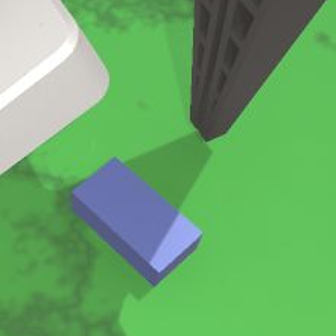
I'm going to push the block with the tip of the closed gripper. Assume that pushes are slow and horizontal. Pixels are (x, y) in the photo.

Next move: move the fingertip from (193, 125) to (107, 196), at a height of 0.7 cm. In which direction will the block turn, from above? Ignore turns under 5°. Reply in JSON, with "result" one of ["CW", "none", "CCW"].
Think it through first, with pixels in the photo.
In the photo, it goes mostly left.
The center of mass is at (134, 220).
The push's line passes above the center of mass.
Pushing left, above the center of mass, turns it counterclockwise.
Answer: {"result": "CCW"}
